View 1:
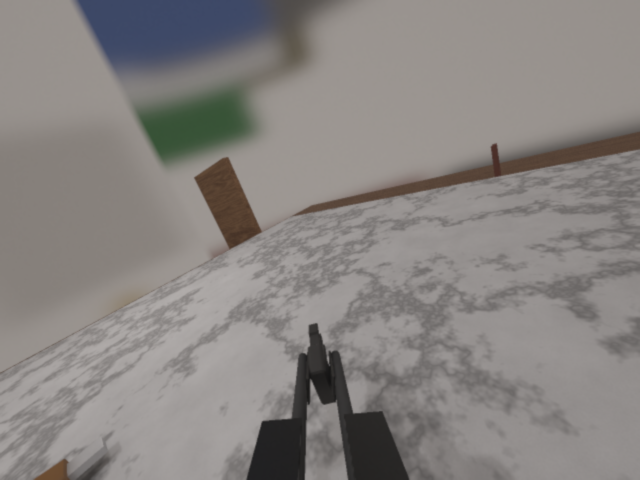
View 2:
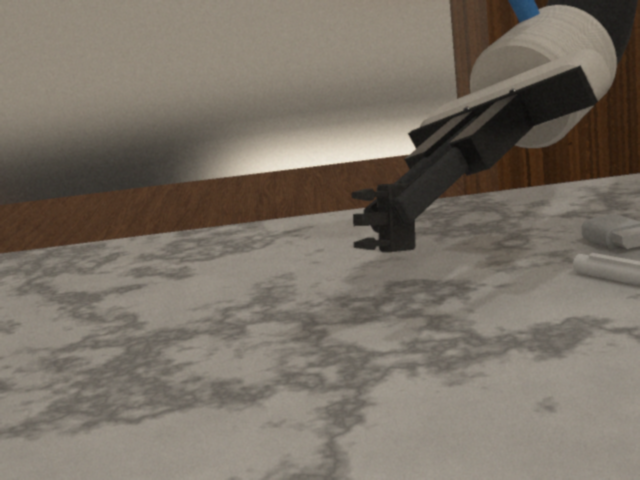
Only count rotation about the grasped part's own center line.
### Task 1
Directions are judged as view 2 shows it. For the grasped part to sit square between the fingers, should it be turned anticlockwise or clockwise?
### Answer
anticlockwise
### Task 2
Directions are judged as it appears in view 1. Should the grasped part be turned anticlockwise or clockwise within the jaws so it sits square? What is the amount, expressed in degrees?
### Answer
11 degrees clockwise
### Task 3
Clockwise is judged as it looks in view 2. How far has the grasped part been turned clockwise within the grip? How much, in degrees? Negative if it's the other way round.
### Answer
11
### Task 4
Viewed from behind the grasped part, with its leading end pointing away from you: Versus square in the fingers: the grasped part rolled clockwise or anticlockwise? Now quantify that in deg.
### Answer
11 degrees anticlockwise
